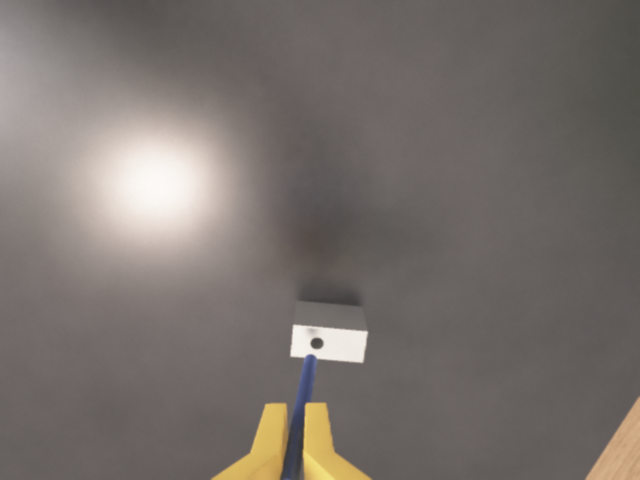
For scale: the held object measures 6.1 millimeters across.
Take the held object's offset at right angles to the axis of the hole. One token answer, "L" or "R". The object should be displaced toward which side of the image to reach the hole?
R

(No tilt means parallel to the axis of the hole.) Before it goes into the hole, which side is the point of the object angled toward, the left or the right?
It's angled toward the right.
